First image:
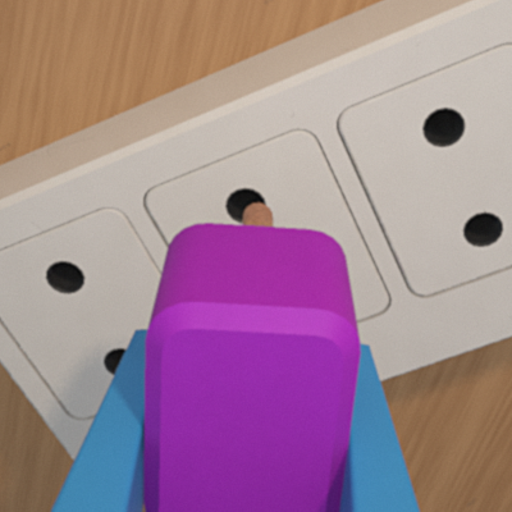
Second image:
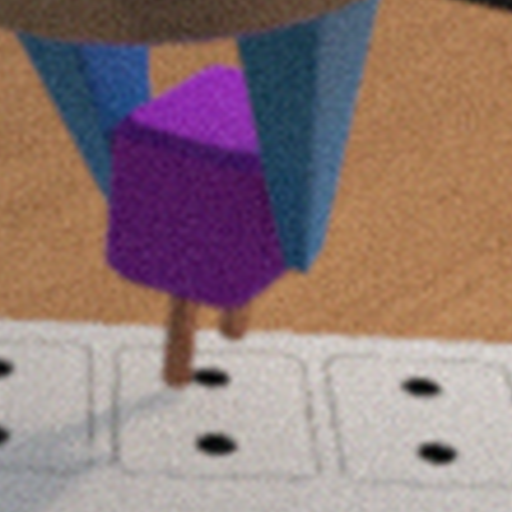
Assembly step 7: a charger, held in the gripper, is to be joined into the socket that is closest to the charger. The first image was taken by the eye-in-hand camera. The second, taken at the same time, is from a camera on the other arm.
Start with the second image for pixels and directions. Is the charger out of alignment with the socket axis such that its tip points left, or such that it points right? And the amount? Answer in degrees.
left, 1.8°

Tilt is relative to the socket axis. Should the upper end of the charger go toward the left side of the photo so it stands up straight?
Yes

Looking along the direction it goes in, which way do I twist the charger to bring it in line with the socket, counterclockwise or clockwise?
Twist it 28.2° counterclockwise.

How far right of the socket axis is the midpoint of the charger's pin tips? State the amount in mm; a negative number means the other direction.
-2

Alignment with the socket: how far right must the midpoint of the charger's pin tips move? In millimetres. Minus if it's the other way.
+2

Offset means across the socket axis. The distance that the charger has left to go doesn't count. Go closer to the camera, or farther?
Closer.

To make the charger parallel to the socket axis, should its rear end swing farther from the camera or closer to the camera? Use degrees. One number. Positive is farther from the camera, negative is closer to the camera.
-2.8
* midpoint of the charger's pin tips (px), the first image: [254, 271]
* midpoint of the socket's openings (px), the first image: [271, 254]
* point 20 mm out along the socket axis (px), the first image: [268, 327]
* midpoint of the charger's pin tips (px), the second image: [204, 359]
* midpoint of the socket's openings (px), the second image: [213, 410]
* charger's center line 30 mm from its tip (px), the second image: [225, 168]
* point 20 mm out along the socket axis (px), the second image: [222, 290]
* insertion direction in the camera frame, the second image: [-0.11, 0.82, 0.57]
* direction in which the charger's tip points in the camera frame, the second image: [-0.14, 0.84, 0.52]
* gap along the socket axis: 7 mm
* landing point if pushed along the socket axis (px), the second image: [201, 402]
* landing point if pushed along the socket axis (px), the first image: [255, 247]

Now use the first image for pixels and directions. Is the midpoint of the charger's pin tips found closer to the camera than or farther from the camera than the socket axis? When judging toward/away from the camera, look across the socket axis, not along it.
closer
